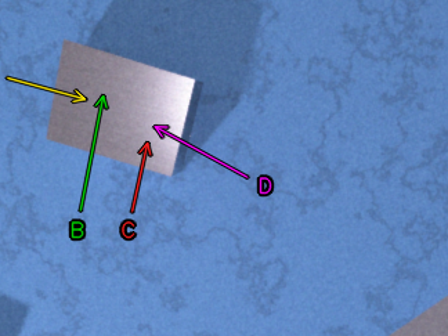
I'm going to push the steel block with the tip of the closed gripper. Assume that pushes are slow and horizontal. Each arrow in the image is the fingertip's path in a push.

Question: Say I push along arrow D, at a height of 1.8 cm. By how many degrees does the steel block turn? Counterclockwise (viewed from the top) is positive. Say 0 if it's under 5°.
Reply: 0
